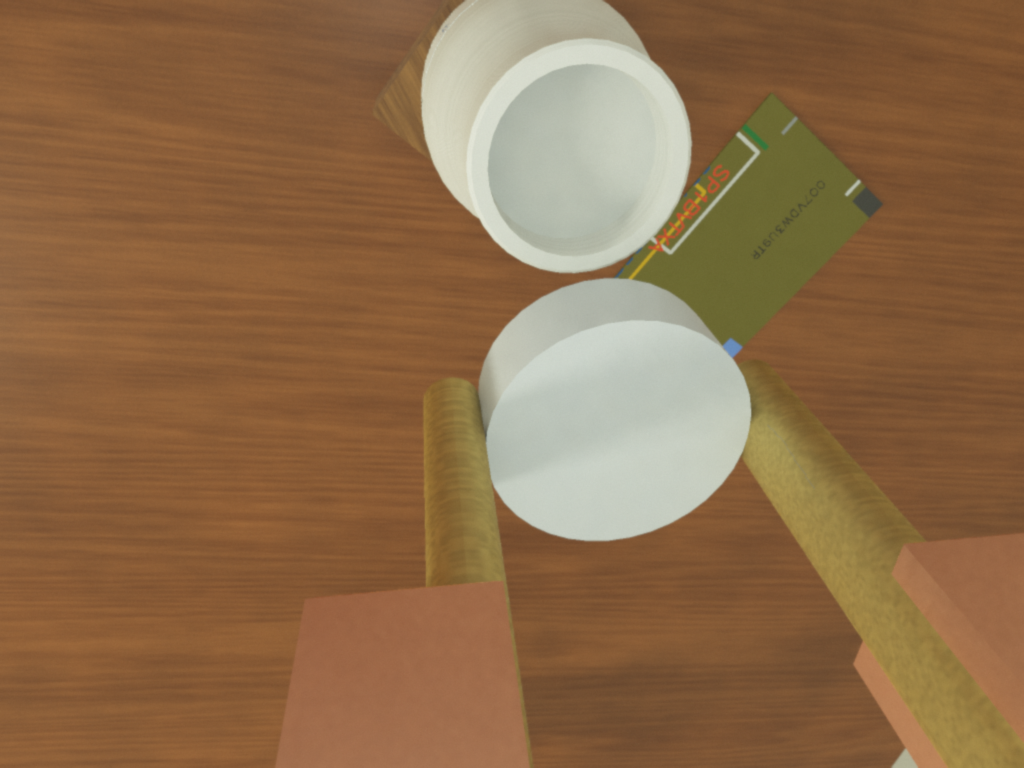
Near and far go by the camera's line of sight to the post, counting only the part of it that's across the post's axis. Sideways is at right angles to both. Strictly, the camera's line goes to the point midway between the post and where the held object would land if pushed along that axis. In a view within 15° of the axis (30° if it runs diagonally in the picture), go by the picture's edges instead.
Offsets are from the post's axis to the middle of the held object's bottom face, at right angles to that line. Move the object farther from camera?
No
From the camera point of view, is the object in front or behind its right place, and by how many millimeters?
Behind, 31 mm
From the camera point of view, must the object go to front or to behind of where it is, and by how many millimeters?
To front, 31 mm
